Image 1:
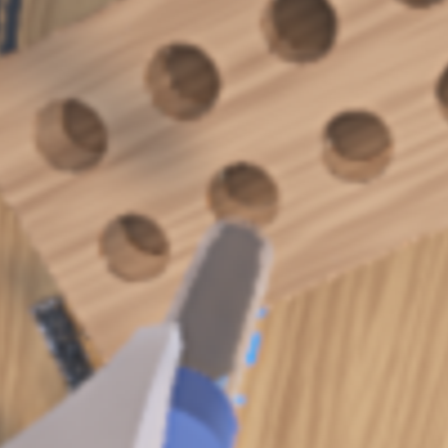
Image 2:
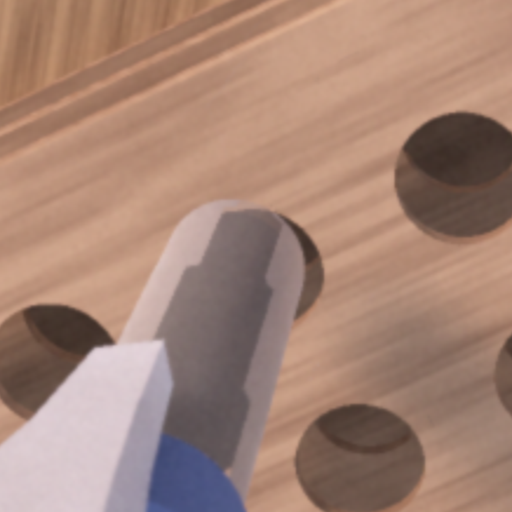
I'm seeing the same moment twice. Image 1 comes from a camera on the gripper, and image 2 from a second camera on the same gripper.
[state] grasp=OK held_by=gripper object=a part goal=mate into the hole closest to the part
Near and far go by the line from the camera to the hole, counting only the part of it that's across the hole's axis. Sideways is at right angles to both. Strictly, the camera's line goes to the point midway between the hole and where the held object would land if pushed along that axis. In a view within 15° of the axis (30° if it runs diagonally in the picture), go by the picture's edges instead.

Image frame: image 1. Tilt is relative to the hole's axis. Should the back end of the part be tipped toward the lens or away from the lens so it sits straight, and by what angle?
Toward the lens, 2°

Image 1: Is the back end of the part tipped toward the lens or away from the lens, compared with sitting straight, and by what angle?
Away from the lens, 2°

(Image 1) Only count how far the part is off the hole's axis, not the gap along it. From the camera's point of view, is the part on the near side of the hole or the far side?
The far side.

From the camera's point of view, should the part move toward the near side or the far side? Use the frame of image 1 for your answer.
Toward the near side.
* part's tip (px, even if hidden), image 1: (236, 251)
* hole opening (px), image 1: (243, 198)
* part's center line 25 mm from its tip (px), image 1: (217, 303)
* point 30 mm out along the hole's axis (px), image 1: (221, 245)
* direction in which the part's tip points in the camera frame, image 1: [-0.01, -0.44, 0.90]
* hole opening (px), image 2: (256, 274)
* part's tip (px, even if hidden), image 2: (236, 263)
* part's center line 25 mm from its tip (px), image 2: (204, 346)
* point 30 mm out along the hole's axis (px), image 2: (225, 381)
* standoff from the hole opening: 14.4 mm
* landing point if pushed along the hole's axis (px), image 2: (250, 219)
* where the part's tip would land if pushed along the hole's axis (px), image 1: (246, 229)

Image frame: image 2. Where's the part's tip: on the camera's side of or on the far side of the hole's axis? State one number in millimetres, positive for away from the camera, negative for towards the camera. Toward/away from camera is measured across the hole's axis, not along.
-5.3

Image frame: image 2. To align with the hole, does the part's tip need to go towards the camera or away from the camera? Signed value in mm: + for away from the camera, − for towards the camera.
5.3
